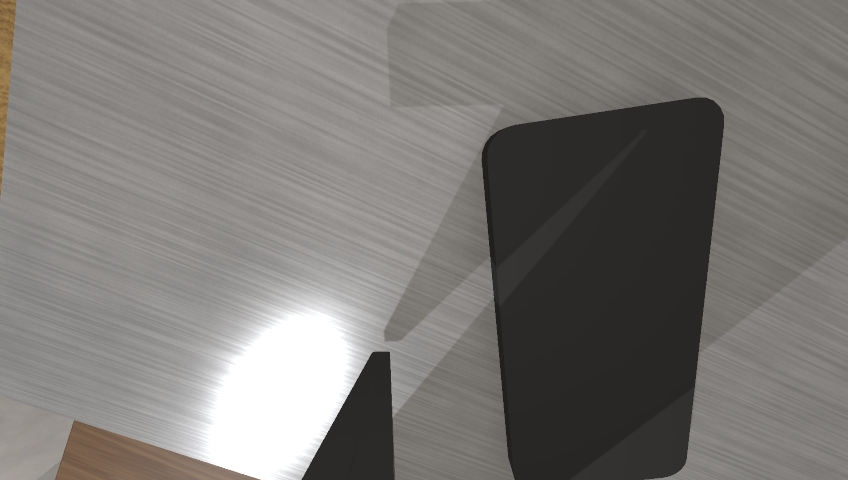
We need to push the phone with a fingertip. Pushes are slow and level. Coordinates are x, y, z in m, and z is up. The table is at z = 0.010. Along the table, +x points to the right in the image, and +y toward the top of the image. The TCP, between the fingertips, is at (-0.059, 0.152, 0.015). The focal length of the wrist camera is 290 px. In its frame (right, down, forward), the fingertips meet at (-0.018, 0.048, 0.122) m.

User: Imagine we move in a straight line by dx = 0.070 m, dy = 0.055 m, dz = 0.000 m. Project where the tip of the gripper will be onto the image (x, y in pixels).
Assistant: (565, 227)

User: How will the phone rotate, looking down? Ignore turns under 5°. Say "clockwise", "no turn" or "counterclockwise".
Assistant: clockwise
